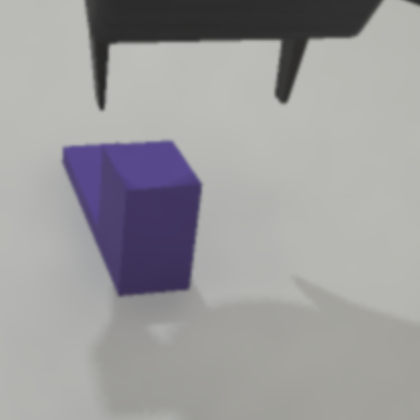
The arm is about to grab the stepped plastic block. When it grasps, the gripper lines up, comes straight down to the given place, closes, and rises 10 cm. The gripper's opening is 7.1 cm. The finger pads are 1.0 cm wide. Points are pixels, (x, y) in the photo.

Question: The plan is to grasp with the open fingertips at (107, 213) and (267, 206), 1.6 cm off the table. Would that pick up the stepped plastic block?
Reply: No.
